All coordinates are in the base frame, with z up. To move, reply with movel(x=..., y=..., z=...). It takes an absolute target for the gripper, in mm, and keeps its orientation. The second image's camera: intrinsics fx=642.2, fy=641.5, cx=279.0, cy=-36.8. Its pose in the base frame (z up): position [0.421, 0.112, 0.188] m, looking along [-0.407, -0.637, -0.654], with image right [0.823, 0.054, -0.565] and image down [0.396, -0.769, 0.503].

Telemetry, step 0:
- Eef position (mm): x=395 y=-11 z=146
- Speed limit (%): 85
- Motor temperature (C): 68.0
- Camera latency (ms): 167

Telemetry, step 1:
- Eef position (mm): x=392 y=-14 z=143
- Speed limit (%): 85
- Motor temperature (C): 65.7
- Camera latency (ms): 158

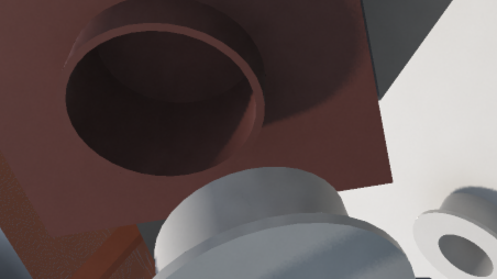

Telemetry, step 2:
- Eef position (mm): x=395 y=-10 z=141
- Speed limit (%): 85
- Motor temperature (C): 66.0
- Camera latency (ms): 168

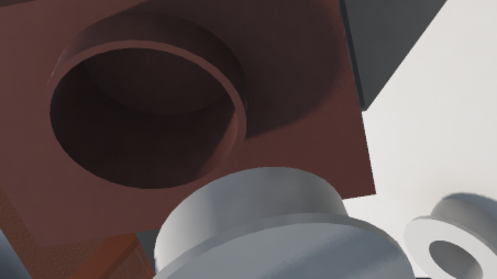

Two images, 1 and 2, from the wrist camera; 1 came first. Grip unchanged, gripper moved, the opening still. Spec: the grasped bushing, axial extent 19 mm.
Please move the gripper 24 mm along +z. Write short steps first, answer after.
Now at x=395 y=-10 z=141
Move by x=0 y=0 z=24
x: 395 + 0 = 395
y: -10 + 0 = -10
z: 141 + 24 = 165
Answer: movel(x=395, y=-10, z=165)
